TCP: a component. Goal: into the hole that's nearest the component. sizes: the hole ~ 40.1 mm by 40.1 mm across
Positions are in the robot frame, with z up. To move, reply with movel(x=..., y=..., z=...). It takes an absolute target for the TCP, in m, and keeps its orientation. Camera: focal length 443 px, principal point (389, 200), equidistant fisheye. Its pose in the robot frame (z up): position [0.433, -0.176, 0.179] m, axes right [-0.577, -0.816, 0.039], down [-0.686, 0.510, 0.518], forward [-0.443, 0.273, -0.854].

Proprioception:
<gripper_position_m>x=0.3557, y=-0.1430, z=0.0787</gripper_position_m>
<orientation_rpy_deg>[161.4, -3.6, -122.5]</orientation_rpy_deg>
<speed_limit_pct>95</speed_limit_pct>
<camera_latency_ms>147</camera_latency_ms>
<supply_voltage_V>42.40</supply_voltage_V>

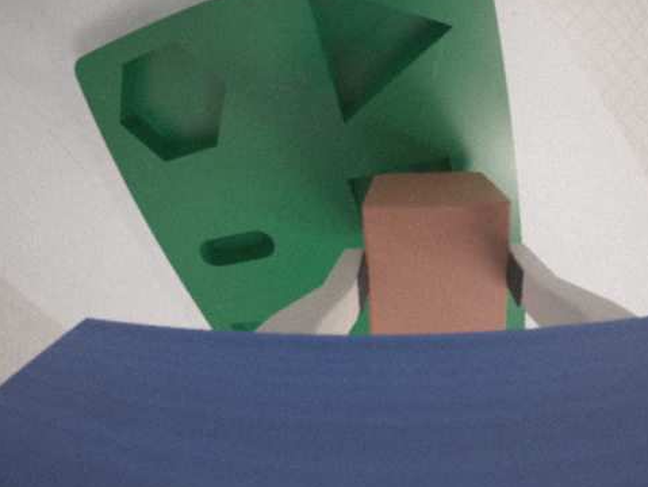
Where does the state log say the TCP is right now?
x=0.3557, y=-0.1430, z=0.0787
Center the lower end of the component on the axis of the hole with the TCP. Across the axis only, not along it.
movel(x=0.3583, y=-0.1365, z=0.0787)
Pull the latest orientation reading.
[161.4, -3.6, -122.5]
